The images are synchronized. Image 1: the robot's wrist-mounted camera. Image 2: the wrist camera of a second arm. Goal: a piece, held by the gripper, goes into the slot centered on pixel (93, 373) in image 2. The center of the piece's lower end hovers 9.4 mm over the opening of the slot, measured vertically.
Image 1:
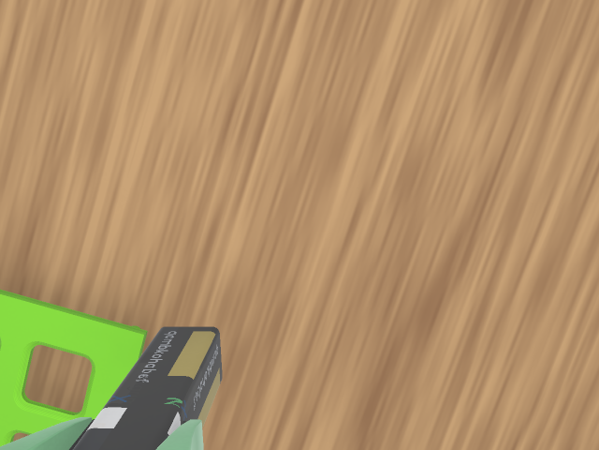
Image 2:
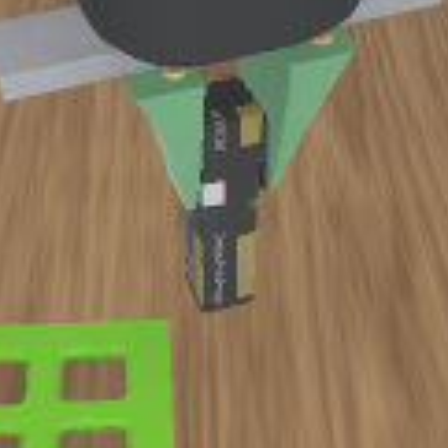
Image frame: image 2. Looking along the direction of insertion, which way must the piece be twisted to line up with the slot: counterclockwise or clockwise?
clockwise

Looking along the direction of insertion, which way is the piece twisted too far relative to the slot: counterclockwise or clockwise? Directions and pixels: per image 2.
counterclockwise

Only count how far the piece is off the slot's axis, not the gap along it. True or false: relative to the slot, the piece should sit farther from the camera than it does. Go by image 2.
False

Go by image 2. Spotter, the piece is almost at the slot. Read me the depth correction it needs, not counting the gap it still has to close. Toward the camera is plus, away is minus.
+23 mm

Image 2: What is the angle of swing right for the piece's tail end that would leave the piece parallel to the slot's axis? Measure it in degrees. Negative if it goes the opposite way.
0.2

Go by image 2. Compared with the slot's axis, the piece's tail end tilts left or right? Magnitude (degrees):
Left, 0.2°

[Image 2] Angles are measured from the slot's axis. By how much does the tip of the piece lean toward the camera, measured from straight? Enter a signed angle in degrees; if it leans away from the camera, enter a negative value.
-5.4°

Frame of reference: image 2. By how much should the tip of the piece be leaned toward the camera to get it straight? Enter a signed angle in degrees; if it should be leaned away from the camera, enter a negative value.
5.4°

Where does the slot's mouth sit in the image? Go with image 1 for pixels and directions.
(54, 382)

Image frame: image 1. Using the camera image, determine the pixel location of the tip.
(191, 354)

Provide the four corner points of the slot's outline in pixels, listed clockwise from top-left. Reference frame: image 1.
(29, 344), (91, 361), (77, 420), (16, 403)

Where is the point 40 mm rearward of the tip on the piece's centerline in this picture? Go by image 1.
(145, 438)

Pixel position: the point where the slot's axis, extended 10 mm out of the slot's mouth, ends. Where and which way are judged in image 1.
(38, 396)

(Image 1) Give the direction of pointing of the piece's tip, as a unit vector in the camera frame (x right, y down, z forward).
[0.06, -0.23, 0.97]

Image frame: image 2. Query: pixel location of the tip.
(219, 289)

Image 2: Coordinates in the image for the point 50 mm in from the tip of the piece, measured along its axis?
(220, 157)

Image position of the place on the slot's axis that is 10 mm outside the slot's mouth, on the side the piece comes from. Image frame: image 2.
(89, 348)

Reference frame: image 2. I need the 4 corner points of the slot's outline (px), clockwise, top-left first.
(61, 352), (125, 349), (126, 395), (58, 399)

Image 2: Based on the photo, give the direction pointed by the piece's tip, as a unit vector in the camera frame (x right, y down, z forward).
[-0.06, 0.60, 0.80]

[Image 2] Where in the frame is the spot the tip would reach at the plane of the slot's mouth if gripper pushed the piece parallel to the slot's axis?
(219, 312)

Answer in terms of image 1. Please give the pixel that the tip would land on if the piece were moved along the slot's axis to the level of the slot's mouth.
(198, 342)
